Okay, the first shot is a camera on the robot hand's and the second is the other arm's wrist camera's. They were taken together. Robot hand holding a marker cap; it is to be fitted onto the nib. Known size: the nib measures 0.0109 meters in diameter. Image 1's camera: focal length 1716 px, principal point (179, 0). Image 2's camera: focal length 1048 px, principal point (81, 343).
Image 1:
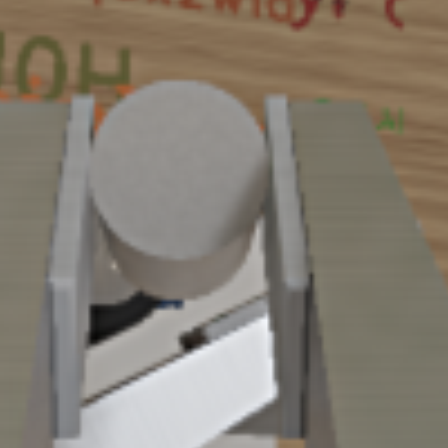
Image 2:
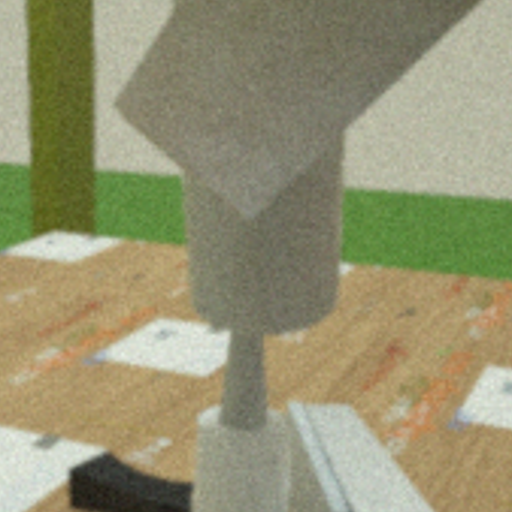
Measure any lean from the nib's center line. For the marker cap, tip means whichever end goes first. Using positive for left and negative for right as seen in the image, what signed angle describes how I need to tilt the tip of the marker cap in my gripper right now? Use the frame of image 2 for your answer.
3°

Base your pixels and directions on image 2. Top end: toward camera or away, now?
toward

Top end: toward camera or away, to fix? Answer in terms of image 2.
away

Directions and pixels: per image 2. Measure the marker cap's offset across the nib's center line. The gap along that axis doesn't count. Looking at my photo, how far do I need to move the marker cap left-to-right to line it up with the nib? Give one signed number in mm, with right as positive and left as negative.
-2 mm
